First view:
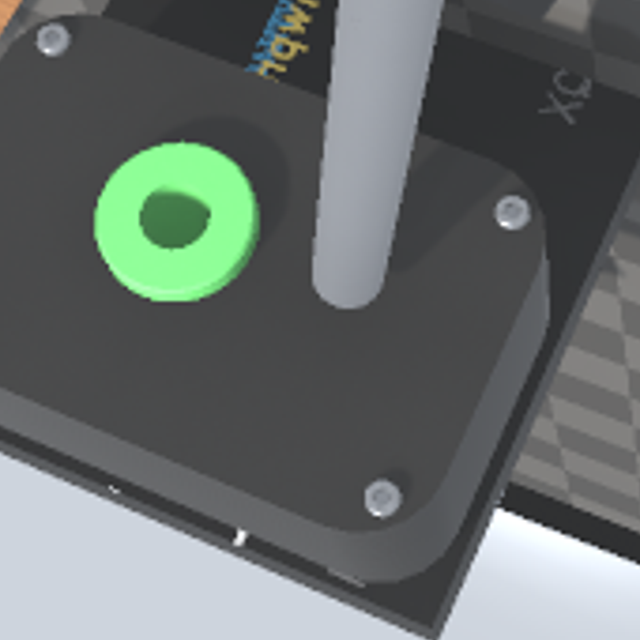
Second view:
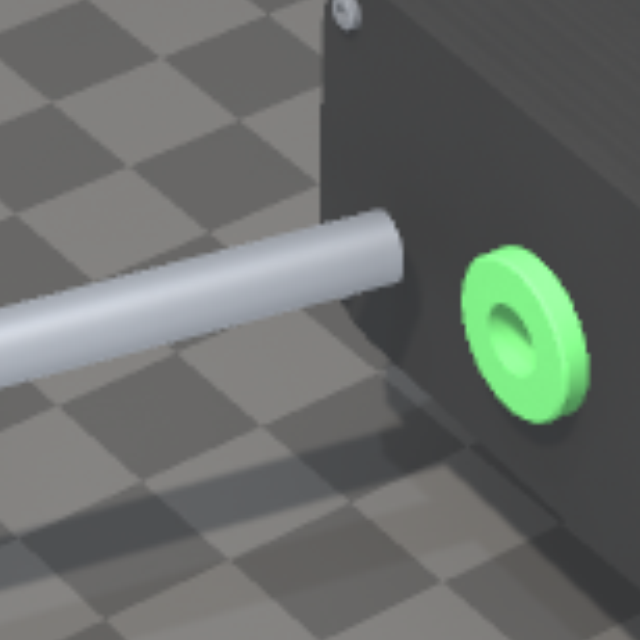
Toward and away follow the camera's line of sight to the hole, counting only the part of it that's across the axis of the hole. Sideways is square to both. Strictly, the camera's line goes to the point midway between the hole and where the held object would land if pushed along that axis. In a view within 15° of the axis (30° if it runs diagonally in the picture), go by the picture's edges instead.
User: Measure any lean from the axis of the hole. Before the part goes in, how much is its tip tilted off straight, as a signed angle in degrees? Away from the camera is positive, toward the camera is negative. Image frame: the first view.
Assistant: +7°

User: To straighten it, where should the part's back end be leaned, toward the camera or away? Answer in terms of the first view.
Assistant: It should be leaned away from the camera.

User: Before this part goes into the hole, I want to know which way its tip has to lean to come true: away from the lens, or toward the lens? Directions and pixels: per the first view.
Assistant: Toward the lens

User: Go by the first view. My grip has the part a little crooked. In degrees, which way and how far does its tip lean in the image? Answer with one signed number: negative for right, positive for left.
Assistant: 6°

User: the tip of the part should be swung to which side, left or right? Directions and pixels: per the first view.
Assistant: right

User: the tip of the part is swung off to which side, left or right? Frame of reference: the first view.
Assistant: left

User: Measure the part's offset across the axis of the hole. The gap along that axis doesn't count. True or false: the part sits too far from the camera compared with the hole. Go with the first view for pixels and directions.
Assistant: False

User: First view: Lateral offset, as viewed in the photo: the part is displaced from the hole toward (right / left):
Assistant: Right

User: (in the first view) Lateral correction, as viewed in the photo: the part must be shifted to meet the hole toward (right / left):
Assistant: Left
